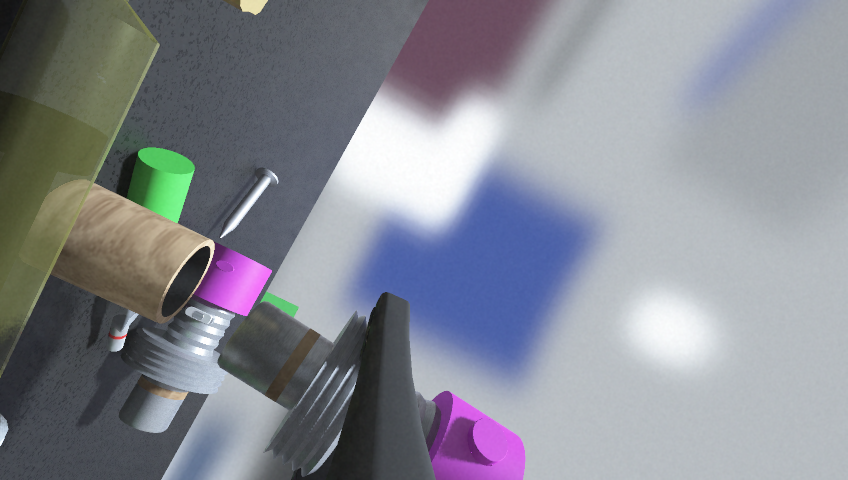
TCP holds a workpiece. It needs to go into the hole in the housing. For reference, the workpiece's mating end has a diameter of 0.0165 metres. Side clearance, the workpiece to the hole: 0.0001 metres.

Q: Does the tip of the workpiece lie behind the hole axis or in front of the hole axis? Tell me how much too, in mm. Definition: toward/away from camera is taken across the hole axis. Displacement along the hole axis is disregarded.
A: 2 mm behind

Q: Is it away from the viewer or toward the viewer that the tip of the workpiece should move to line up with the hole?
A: Toward

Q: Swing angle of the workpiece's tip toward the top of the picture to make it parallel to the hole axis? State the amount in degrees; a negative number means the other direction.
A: -7

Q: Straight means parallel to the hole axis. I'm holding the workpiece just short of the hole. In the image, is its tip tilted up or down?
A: Up
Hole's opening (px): (187, 280)
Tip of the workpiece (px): (242, 331)
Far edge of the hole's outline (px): (196, 286)
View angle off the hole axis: 75 degrees
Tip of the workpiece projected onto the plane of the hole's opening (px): (177, 301)
